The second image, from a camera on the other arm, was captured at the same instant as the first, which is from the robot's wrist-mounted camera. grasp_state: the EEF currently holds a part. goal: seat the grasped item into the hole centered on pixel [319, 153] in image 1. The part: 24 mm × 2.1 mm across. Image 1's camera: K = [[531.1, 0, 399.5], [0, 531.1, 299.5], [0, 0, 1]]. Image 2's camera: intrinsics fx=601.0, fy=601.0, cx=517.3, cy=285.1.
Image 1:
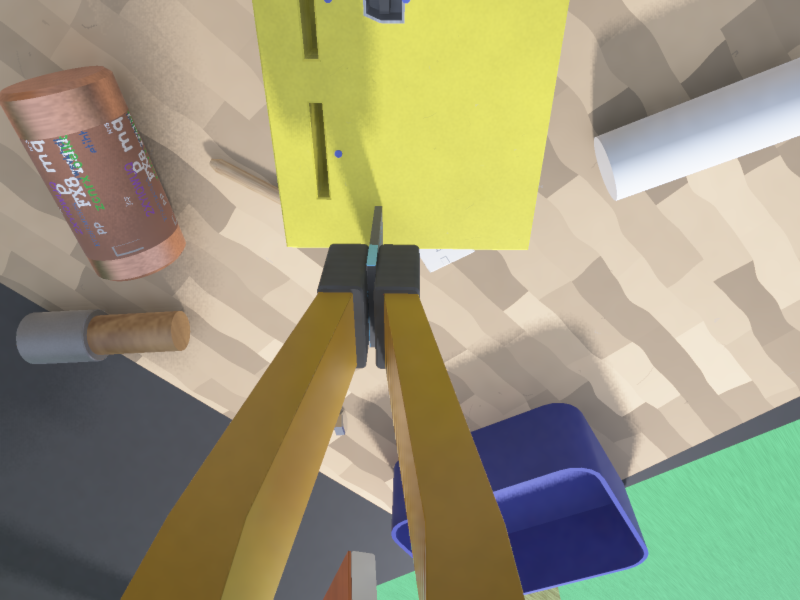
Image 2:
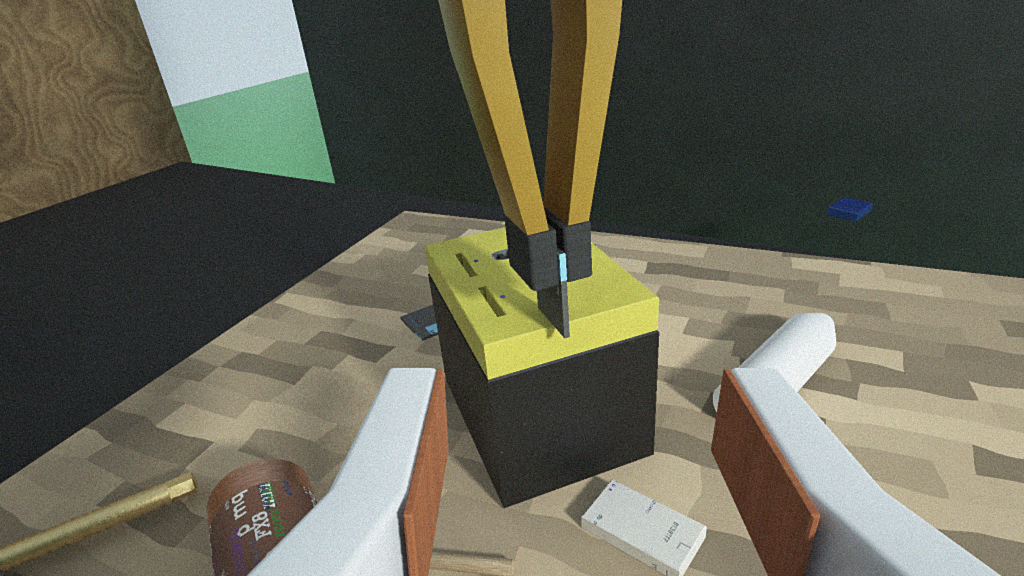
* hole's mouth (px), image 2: (491, 300)
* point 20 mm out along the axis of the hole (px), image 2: (485, 254)
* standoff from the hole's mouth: 0.5 mm

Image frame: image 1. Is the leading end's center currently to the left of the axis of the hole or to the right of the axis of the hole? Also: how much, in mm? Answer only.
21.0 mm right

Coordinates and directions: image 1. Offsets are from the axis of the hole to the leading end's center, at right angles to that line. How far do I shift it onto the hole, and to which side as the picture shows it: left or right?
21.0 mm to the left
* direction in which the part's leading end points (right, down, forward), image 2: [0.09, 0.88, 0.46]
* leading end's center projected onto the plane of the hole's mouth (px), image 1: (379, 243)

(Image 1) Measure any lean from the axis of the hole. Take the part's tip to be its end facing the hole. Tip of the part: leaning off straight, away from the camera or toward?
Away
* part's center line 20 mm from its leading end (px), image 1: (375, 281)

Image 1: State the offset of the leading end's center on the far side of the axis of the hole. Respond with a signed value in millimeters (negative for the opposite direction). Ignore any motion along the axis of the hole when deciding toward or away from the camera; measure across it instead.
22.1

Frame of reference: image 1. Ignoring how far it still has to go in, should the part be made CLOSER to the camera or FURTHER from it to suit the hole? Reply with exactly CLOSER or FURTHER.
CLOSER
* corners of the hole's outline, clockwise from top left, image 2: (477, 287), (485, 285), (505, 314), (497, 316)
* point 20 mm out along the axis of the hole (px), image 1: (307, 185)
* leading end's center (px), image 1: (379, 244)
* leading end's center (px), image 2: (553, 322)
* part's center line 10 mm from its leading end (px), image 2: (551, 298)
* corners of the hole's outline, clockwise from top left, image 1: (308, 103), (321, 103), (329, 198), (317, 198)
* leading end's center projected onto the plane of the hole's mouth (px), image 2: (553, 323)

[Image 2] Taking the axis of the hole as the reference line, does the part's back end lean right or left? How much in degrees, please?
0 degrees
